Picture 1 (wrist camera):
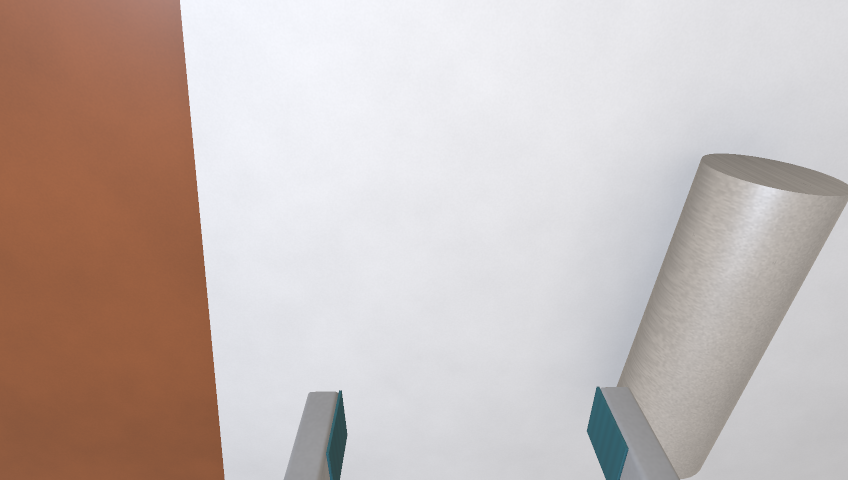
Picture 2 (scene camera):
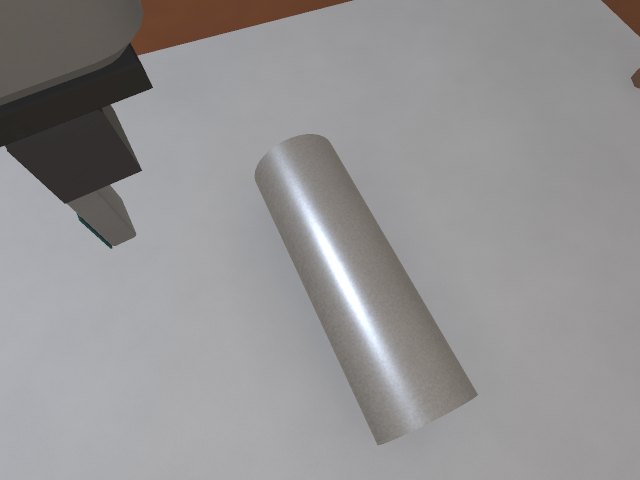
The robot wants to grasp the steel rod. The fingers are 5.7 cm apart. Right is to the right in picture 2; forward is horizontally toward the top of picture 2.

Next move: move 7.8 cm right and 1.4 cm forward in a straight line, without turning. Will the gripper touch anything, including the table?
No
